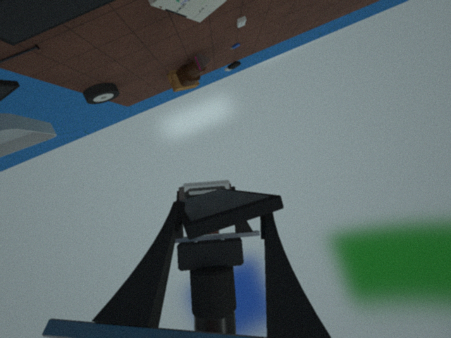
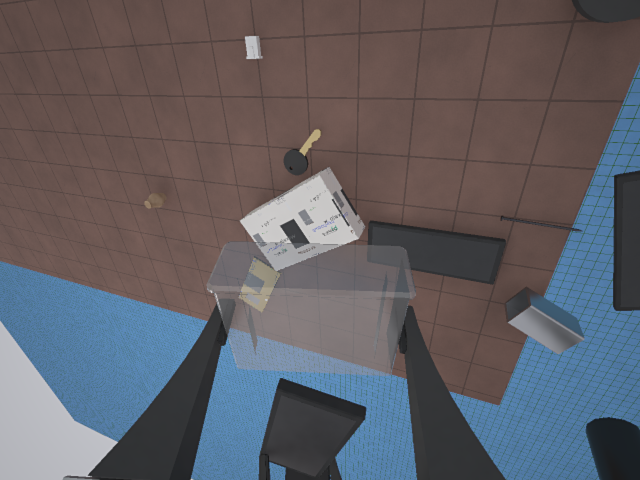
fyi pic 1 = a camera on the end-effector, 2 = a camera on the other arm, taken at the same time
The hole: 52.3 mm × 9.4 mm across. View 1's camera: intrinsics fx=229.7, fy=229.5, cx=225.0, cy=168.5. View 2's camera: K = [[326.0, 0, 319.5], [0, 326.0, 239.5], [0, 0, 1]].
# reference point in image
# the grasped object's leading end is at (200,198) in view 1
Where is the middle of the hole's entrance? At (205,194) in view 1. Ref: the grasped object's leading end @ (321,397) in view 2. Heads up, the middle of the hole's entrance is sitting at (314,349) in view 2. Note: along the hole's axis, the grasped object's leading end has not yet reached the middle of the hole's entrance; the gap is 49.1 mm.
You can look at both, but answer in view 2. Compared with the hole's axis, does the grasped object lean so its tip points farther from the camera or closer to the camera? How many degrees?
4° closer
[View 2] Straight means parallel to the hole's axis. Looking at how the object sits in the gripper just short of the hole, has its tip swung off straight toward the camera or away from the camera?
Its tip has swung 4° toward the camera.
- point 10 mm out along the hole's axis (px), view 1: (205,195)
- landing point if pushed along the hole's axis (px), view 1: (203,192)
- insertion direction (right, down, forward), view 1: [-0.04, -0.01, 1.00]
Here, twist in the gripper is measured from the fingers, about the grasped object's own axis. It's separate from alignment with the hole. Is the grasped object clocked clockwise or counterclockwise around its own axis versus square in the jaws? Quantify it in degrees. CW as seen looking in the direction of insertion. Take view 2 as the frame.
18° counterclockwise
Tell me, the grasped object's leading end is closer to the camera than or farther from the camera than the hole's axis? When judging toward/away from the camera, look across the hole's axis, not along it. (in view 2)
farther
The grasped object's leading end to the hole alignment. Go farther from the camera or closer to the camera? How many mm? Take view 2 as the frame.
1.6 mm closer
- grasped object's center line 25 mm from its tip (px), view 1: (204,199)
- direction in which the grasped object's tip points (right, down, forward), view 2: [0.20, -0.73, -0.66]
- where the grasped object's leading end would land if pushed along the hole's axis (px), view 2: (321,345)
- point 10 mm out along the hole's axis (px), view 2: (315,361)
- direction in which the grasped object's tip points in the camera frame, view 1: [-0.24, 0.05, 0.97]
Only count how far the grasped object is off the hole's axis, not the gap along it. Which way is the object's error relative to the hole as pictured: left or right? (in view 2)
Right
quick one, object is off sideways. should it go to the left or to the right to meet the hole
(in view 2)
to the left
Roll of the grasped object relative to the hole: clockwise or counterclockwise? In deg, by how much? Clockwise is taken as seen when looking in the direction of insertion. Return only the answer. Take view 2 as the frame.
10° counterclockwise
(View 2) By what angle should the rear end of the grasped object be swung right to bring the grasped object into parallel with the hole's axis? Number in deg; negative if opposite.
+12
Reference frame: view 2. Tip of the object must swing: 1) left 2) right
1
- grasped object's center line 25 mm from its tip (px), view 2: (313,415)
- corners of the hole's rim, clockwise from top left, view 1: (184,192), (226,188), (226,196), (184,199)
